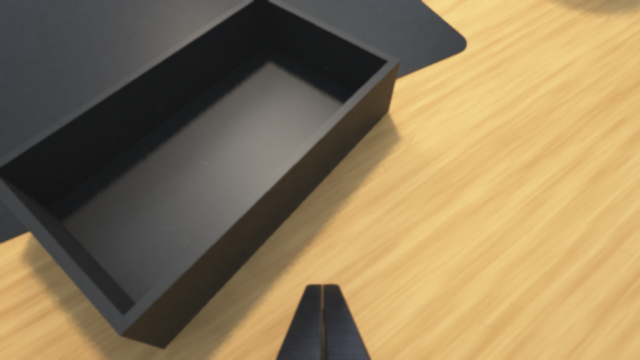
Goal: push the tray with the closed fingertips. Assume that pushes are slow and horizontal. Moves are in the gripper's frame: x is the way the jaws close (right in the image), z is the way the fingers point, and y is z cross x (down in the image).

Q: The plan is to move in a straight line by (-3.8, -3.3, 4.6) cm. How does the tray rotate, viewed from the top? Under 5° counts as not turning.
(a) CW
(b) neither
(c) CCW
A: b

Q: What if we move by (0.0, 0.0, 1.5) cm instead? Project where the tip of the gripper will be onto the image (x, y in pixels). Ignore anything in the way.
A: (322, 265)
